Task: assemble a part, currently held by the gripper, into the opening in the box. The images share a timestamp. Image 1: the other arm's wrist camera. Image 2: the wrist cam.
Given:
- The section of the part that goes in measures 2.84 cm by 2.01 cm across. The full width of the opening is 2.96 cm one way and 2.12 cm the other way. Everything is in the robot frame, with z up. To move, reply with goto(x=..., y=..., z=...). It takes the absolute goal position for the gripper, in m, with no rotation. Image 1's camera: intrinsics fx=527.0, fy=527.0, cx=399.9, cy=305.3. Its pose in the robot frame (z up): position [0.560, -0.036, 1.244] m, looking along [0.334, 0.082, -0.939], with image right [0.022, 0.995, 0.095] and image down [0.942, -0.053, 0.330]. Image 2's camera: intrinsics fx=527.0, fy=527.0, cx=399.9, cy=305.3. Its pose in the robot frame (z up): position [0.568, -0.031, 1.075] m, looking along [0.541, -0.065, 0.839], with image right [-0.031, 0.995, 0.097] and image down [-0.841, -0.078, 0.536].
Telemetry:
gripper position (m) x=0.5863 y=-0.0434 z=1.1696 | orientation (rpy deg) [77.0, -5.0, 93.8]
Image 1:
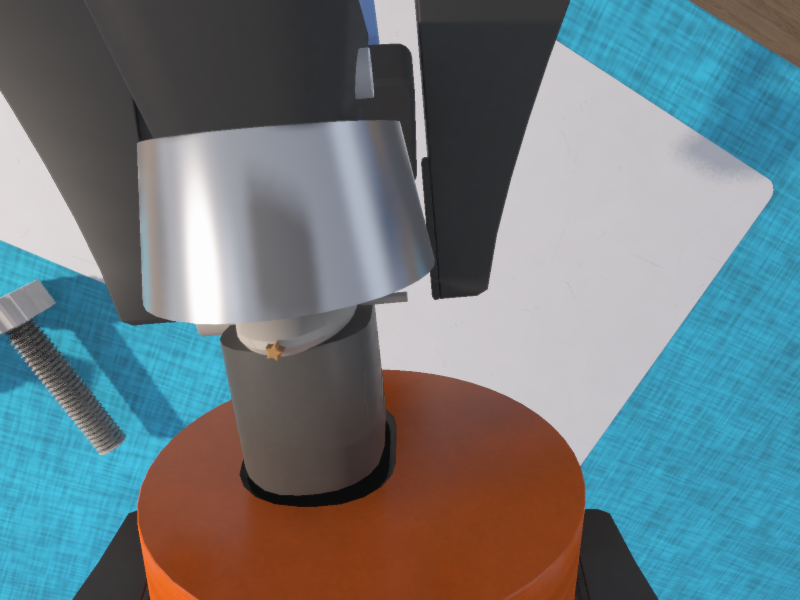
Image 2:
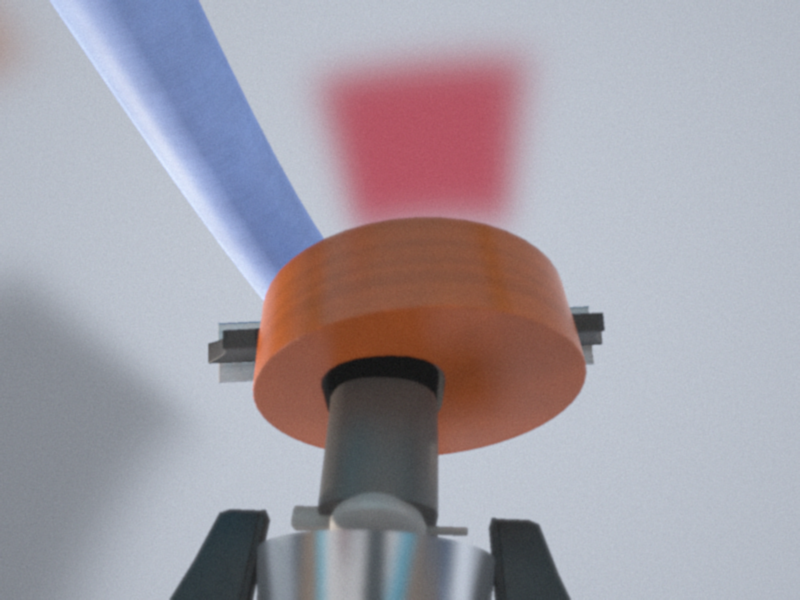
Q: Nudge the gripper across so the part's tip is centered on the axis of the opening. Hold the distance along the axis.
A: goto(x=0.5864, y=-0.0433, z=1.1675)
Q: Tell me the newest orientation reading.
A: [77.0, -5.0, 93.8]
